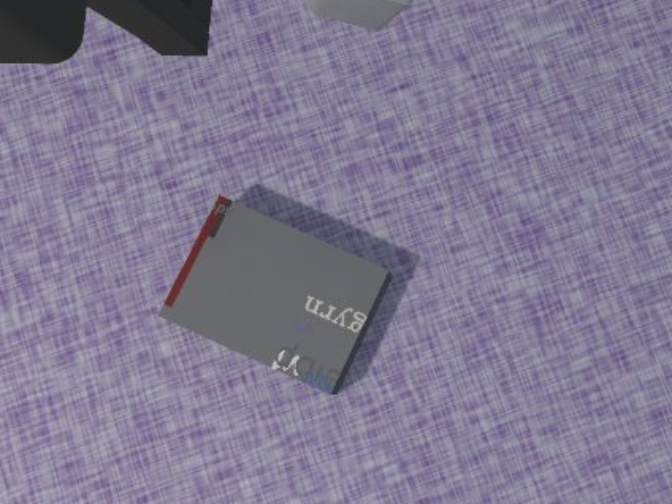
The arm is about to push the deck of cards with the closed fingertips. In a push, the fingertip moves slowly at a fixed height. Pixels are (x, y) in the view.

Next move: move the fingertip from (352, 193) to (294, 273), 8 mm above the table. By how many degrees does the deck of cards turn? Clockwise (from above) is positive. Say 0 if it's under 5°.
0
